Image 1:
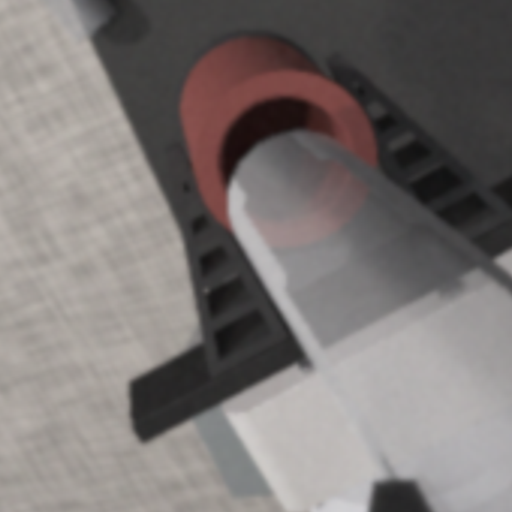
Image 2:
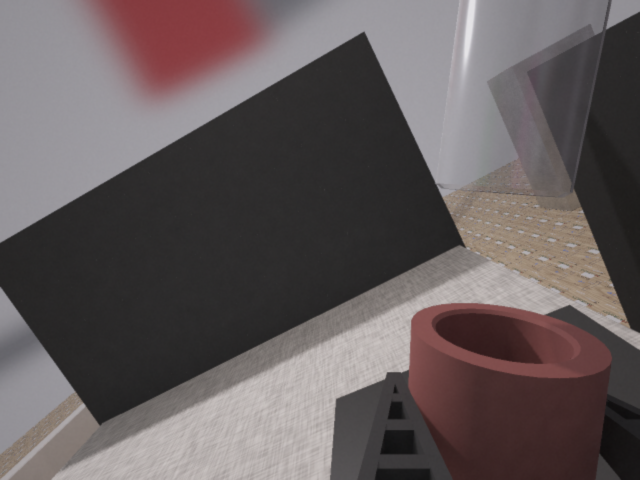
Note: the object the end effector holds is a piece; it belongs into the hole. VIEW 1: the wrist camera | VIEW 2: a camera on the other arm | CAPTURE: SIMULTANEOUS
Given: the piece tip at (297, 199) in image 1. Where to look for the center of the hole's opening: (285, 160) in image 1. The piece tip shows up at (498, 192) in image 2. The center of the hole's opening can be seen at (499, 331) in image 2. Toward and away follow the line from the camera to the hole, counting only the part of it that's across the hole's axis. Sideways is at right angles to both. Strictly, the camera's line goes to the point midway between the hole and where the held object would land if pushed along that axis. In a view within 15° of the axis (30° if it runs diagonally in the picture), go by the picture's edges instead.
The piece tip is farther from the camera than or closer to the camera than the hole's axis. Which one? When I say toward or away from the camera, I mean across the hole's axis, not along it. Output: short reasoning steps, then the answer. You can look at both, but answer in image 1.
Image 1: tip at (297, 199), hole at (285, 160)
Image 2: tip at (498, 192), hole at (499, 331)
Let g be the gap along the axis, d the offset away from image 1's camera, and s the offset to the right in image 1
s ≈ -1.8 mm
In image 1 it looks 6.8 mm out along the axis: 0.28 g + 0.96 d + 0.02 s = 6.8
In image 2 it looks 27.3 mm out along the axis: 0.93 g - 0.31 d + 0.18 s = 27.3
Solving: g = 29.2 mm, d = -1.4 mm
So: closer

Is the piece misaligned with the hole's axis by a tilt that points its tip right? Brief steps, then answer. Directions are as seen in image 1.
Tip at (297, 199)
50 mm back along its center line: (393, 307)
If it were straight, that would be at (362, 309)
The difference has a component of 27.9 px right
At about 8.03 px/mm, that's 27.9 / 8.03 = 3.5 mm
Its rear end leans asin(3.5 / 50) = 4° that way, so its tip points left
So: no

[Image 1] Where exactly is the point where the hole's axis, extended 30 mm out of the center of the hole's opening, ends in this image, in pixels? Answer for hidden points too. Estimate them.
(311, 201)

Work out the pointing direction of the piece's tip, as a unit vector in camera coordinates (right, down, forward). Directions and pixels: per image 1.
[-0.07, -0.17, 0.98]

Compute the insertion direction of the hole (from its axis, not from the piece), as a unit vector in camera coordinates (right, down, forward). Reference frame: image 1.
[0.01, -0.17, 0.99]

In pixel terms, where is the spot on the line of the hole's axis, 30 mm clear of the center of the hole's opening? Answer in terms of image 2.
(511, 188)

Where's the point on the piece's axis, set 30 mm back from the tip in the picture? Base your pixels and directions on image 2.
(524, 31)

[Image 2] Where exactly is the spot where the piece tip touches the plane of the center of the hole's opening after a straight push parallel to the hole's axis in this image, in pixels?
(487, 328)

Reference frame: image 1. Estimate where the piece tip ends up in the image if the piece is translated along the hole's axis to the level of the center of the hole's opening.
(273, 159)
